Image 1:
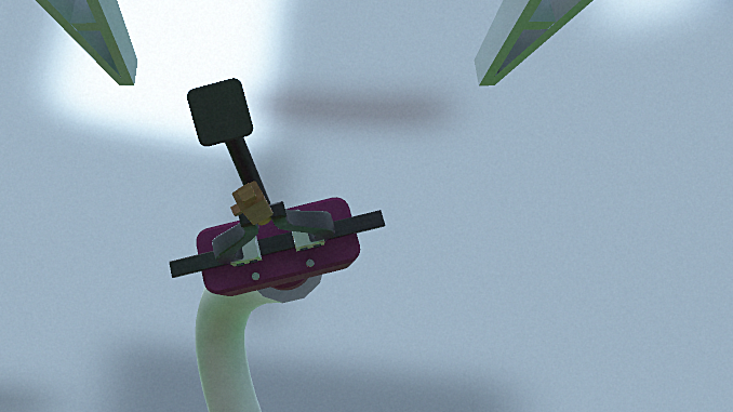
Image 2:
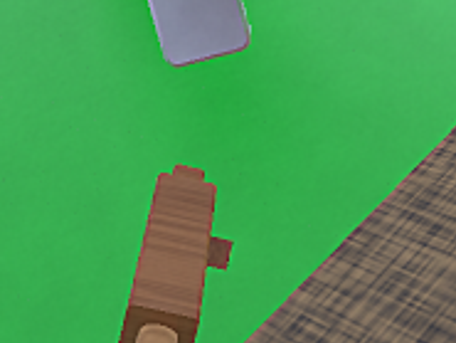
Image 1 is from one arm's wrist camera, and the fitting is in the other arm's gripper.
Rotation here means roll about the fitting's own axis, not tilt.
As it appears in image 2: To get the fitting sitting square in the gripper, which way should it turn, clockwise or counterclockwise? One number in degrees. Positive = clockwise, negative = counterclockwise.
-15
